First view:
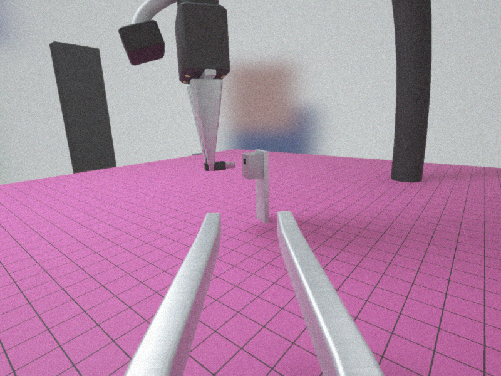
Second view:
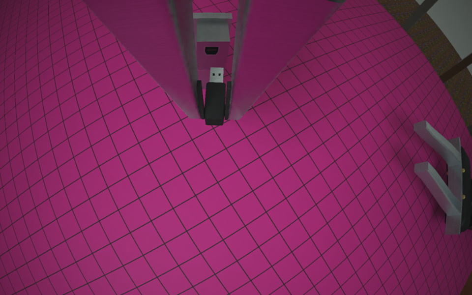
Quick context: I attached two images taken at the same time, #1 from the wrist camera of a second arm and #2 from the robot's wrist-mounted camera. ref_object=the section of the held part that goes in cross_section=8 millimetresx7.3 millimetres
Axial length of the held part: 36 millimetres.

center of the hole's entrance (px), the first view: [244, 161]
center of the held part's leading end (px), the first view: [234, 164]
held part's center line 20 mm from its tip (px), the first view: [218, 165]
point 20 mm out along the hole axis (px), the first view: [229, 162]
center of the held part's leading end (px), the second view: [217, 70]
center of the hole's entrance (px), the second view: [211, 50]
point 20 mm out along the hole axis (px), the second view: [212, 75]
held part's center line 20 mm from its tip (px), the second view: [215, 97]
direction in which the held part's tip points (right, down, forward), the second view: [0.01, -0.96, 0.29]
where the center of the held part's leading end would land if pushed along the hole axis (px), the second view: [215, 53]
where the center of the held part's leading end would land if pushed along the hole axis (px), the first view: [245, 163]
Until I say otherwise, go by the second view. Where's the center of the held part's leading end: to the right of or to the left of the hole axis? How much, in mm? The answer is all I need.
2.8 mm right
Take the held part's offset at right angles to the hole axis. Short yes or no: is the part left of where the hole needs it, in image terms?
No
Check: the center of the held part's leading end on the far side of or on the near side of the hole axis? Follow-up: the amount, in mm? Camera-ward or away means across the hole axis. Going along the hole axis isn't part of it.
2.7 mm to the far side
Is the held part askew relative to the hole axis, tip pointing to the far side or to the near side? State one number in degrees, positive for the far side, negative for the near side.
1
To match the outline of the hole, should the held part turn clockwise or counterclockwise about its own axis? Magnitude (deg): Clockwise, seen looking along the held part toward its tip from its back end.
Unclear from this view: somewhere between 23° clockwise and 7° counterclockwise. I'd look again from closer, or from another side.
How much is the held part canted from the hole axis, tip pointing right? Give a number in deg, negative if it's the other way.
6
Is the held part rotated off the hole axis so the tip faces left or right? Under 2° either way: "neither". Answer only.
right
